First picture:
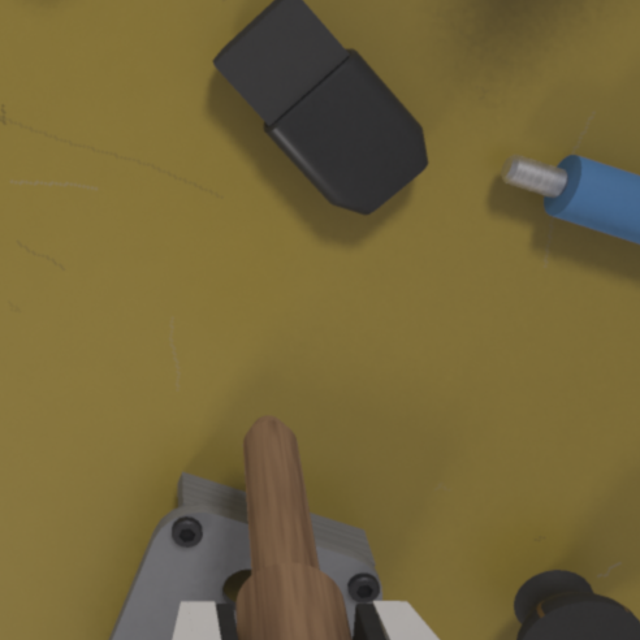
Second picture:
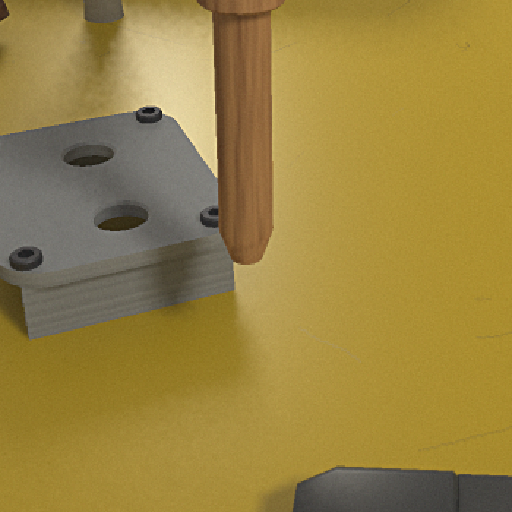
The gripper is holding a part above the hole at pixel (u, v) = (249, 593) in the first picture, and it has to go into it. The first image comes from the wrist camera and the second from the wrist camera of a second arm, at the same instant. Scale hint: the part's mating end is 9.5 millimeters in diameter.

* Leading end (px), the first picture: (268, 429)
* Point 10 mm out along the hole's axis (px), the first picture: (253, 626)
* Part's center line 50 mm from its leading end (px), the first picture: (291, 615)
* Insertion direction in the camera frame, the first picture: [0.05, -0.33, 0.94]
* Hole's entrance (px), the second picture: (120, 215)
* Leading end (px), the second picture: (246, 256)
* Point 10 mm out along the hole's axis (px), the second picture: (116, 172)
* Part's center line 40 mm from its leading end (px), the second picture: (242, 47)
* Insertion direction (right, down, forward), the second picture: [0.00, 0.90, 0.44]
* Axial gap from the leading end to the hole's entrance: 10.6 mm
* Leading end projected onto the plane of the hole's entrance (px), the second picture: (249, 305)
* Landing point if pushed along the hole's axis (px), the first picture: (262, 402)

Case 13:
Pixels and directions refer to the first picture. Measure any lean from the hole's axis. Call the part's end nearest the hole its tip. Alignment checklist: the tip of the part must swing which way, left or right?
left

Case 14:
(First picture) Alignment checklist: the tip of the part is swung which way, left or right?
right

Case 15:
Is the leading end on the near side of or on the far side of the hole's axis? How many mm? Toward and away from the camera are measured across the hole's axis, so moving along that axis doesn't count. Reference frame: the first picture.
Near side, 43.4 mm

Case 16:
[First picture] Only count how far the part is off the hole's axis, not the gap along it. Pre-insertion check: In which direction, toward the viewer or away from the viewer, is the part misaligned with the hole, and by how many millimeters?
Toward the viewer, 43.4 mm
